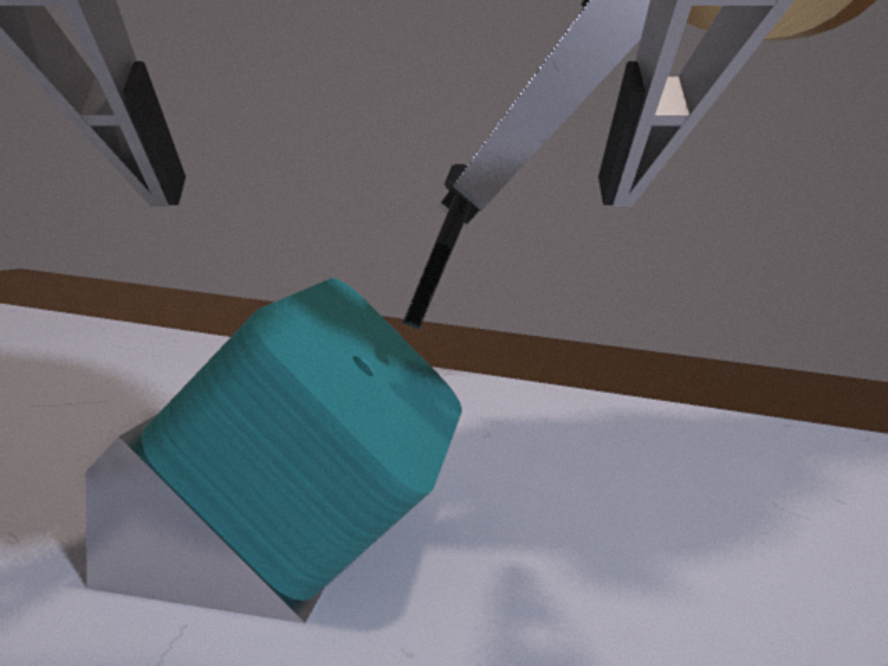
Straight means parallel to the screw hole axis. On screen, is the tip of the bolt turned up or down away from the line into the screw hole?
down
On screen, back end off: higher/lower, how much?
Higher, 22.9°
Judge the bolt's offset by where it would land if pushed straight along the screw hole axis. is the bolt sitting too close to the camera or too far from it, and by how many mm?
too far from the camera, 3.3 mm
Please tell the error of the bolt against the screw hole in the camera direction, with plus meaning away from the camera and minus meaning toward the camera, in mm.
+3.3 mm
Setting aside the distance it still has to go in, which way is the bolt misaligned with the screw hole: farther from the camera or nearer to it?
Farther
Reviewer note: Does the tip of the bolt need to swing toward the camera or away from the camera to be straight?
The tip needs to swing 22.4° away from the camera.
